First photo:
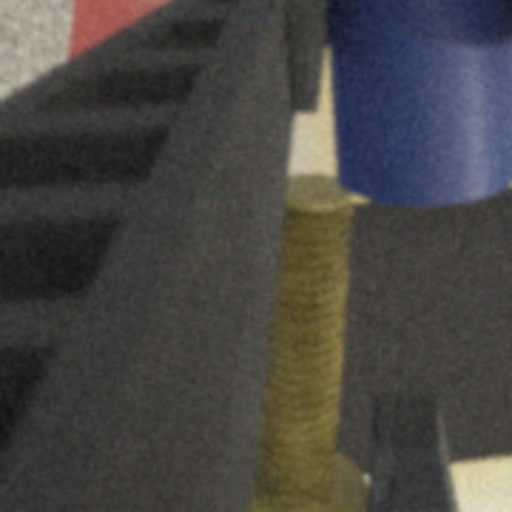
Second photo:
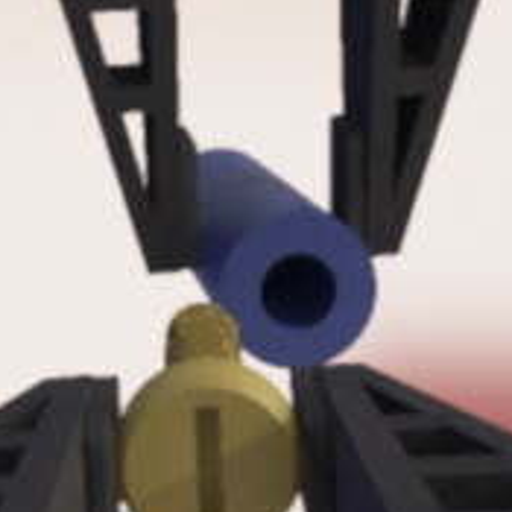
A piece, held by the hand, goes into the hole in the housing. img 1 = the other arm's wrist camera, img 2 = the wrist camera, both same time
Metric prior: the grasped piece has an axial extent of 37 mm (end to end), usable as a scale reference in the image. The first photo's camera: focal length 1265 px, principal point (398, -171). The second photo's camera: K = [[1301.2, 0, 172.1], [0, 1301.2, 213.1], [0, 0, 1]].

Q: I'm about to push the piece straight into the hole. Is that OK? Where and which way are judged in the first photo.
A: Not yet. Swing the piece's back end 7 deg right, pivoting on its tip. Shift the piece 11 mm right and 4 mm closer to the camera. Then guide it straight in.
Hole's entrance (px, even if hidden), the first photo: (429, 167)
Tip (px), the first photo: (314, 187)
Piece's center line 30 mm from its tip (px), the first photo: (294, 474)
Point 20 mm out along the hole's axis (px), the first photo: (440, 367)
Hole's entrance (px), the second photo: (298, 291)
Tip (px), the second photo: (201, 336)
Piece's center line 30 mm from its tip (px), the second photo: (207, 437)
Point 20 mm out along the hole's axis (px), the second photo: (344, 342)
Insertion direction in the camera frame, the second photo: [-0.12, -0.18, 0.98]
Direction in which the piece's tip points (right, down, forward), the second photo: [0.00, -0.19, 0.98]
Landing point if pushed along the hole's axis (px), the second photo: (198, 329)
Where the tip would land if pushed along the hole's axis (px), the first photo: (312, 161)
